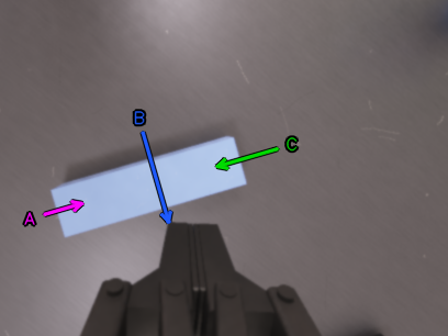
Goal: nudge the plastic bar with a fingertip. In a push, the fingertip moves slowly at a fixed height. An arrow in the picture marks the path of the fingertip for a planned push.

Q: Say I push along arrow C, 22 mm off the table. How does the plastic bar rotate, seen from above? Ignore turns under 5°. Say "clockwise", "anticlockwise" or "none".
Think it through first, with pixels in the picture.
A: The push goes from (277, 149) to (217, 166).
In the picture, it goes mostly left.
The center of mass is at (151, 183).
The push's line passes through the center of mass.
Pushing left, through the center of mass, slides it with almost no turn.
Answer: none
